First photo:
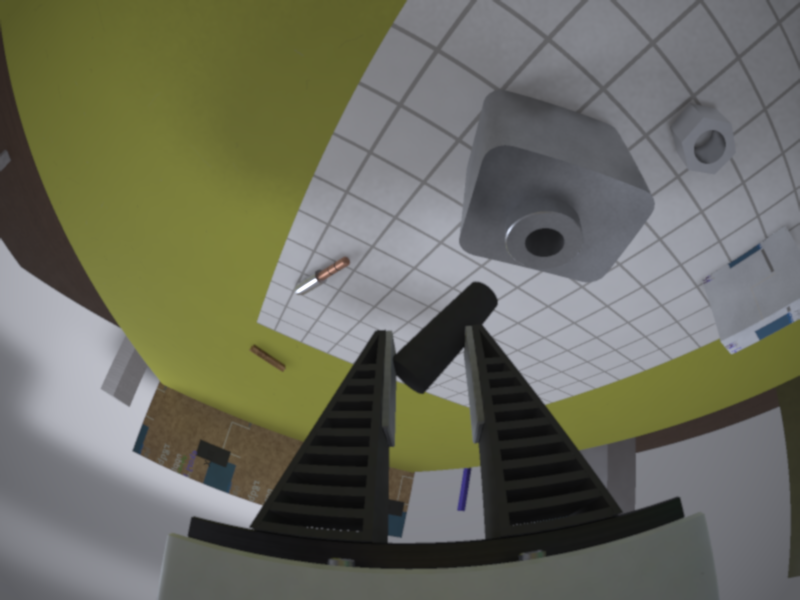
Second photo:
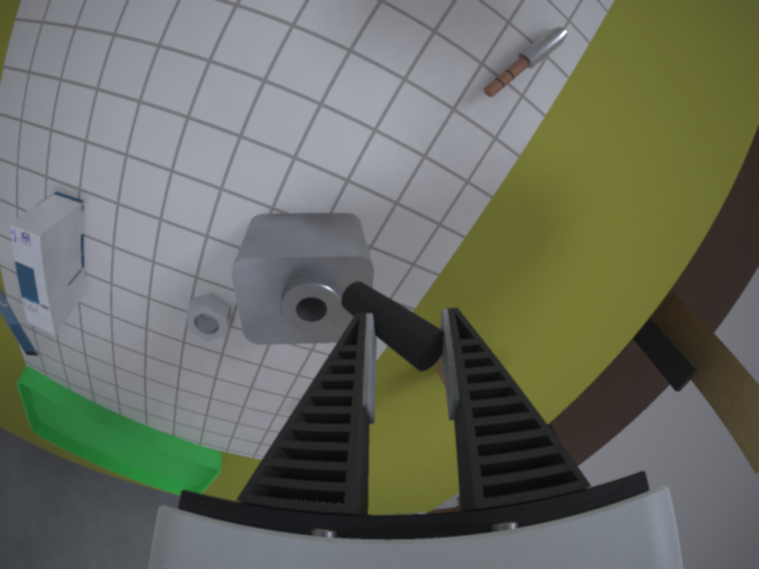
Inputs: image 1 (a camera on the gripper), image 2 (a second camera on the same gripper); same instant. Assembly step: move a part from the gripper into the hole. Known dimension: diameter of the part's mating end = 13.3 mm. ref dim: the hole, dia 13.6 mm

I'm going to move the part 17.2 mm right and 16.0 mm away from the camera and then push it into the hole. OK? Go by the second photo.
No. That move goes the wrong way. Swing the part's rear end 31.6° left and 2.3° away from the camera, pivoting on its tip. Move the part 17.2 mm left and 16.0 mm away from the camera. Then guide it straight in.

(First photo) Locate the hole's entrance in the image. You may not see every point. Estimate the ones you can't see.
(544, 243)

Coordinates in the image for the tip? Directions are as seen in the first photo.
(483, 295)

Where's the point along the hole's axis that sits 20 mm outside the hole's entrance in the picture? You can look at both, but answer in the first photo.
(549, 291)

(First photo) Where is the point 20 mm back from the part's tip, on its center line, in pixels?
(446, 335)

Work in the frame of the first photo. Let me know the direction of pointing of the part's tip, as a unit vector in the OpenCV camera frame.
[0.68, -0.62, 0.40]

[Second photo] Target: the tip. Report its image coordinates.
(354, 295)

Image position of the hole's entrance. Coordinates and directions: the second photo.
(311, 309)

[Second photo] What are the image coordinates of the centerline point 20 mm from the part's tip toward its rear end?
(391, 322)

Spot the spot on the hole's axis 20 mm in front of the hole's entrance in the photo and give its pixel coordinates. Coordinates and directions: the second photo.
(312, 342)

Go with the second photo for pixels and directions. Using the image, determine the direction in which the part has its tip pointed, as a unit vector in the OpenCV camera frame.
[-0.66, -0.42, 0.63]

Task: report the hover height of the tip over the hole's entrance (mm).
13.7

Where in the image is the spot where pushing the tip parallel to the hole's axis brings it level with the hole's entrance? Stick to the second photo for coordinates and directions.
(350, 275)

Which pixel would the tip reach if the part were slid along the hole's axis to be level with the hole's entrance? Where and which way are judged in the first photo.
(485, 264)

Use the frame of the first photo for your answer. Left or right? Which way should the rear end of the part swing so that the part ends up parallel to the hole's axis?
right
